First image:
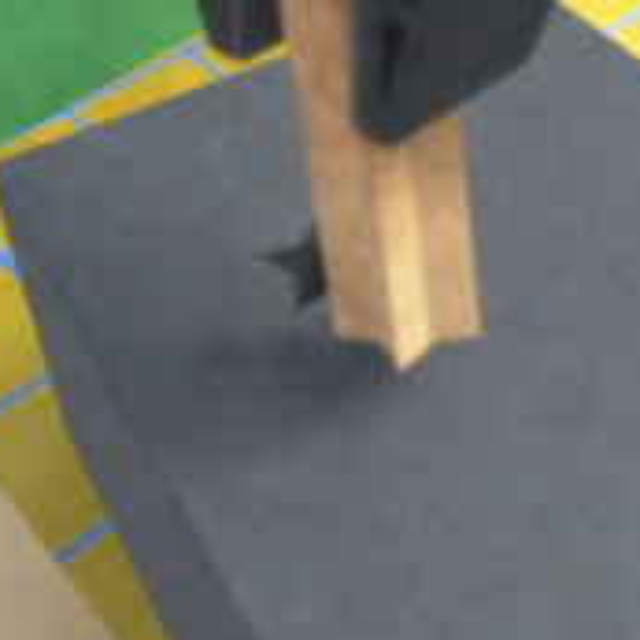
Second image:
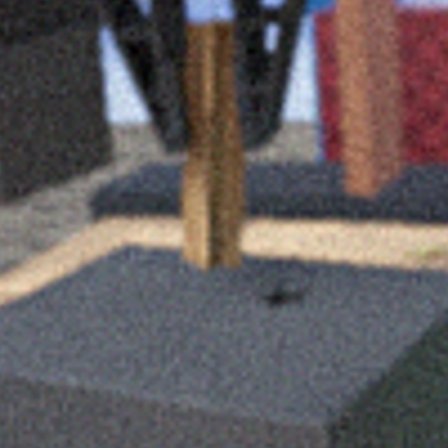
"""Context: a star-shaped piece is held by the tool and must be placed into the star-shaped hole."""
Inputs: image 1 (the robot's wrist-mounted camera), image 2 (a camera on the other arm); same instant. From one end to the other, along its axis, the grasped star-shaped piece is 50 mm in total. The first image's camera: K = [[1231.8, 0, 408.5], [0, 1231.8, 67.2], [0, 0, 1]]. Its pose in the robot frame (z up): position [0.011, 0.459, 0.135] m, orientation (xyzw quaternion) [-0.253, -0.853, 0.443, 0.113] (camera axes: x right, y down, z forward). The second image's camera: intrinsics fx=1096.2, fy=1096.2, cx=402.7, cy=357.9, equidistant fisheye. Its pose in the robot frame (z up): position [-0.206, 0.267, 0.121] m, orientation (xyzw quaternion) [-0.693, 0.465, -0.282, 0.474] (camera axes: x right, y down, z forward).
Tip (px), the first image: (410, 319)
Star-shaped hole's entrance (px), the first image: (330, 256)
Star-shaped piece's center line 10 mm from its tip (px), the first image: (398, 226)
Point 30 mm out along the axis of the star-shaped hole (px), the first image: (306, 6)
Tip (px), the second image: (215, 259)
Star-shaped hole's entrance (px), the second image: (285, 296)
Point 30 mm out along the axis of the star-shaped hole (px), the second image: (272, 150)
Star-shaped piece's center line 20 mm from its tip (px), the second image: (217, 168)
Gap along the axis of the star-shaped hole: 6.2 mm
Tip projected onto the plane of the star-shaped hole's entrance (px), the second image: (218, 287)
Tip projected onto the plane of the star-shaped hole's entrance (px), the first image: (412, 366)

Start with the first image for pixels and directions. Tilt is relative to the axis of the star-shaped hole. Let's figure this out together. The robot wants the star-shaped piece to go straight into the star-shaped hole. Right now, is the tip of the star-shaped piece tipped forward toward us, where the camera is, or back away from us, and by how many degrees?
Forward toward us, 8 degrees.

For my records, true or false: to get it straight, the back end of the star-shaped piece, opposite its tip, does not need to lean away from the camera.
True

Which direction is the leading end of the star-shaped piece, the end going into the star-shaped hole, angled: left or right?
right

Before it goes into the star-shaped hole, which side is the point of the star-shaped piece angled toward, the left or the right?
It's angled toward the right.

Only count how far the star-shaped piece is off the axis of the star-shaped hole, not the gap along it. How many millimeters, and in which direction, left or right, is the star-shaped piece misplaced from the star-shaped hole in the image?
7.1 mm, right

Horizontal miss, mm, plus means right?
7.1 mm

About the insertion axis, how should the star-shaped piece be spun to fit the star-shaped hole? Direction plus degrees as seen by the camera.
CW 16°

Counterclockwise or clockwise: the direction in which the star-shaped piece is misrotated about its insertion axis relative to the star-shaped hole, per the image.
counterclockwise

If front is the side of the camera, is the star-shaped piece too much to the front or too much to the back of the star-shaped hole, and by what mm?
Too much to the front, 15.1 mm.

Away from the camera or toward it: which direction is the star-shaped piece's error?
Toward the camera.

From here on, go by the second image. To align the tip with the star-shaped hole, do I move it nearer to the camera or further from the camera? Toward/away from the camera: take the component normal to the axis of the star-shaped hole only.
Nearer

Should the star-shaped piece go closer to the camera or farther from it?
Closer
